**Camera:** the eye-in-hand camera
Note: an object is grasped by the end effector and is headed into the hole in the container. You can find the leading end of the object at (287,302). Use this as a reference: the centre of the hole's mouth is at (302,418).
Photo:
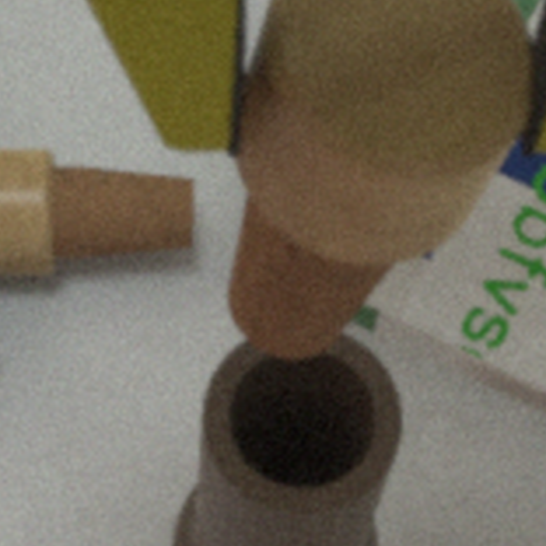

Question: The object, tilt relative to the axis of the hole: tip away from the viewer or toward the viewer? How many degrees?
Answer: 5° toward

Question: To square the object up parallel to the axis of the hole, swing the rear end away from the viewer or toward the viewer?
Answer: Toward

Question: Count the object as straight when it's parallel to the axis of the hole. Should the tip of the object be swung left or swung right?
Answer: It should be swung right.

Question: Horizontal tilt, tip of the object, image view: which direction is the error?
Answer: Left

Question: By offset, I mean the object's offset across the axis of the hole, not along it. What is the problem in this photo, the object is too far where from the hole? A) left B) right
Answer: A

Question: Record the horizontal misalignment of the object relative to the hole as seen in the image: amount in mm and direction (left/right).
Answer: 4 mm left

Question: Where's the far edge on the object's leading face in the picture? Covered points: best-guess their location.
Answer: (296,248)

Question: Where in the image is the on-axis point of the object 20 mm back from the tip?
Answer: (340,188)

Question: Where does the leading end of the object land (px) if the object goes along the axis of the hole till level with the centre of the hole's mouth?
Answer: (270,407)

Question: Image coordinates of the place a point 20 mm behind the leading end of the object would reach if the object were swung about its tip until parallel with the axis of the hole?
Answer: (303,199)

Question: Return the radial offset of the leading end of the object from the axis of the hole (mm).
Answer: 4
